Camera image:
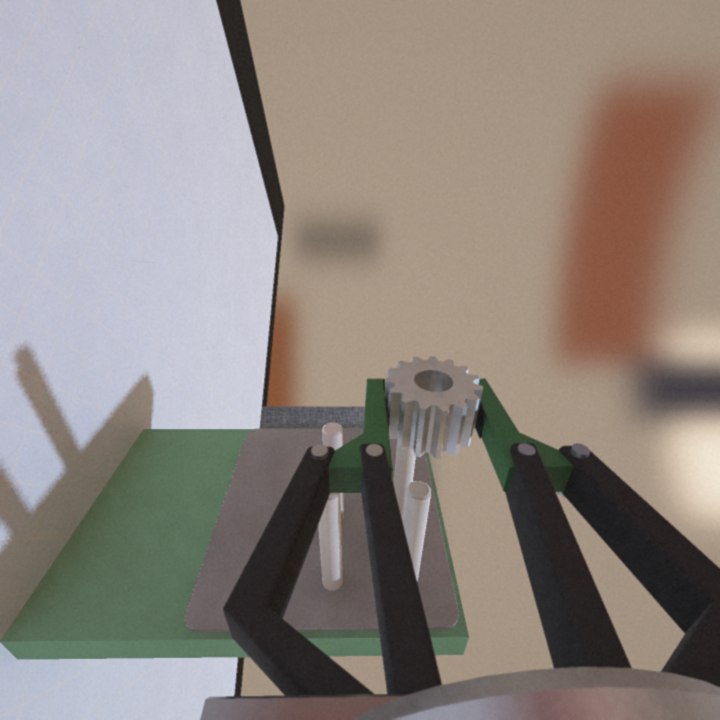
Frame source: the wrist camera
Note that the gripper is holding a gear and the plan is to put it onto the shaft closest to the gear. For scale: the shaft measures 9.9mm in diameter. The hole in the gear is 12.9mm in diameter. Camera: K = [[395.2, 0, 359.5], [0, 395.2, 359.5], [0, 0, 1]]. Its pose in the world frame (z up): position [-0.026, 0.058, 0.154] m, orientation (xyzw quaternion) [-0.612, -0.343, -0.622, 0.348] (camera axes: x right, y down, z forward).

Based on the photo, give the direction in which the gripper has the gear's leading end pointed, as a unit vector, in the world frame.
[1.00, 0.00, 0.00]
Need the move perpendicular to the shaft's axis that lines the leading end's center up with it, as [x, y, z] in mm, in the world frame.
[0.0, 0.6, 0.0]
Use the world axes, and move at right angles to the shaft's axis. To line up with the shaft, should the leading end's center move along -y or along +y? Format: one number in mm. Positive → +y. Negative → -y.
0.6
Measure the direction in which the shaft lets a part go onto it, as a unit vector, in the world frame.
[1.00, 0.00, 0.00]
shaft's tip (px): (419, 488)
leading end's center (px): (427, 426)
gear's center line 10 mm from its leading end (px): (430, 404)
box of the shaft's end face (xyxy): [409, 481, 429, 497]
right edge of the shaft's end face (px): (429, 490)
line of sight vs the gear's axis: 49.8 degrees
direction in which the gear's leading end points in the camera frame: [-0.01, 0.85, 0.52]
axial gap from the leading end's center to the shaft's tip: 33.6 mm
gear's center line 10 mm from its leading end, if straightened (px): (430, 404)
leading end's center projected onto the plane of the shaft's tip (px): (419, 490)
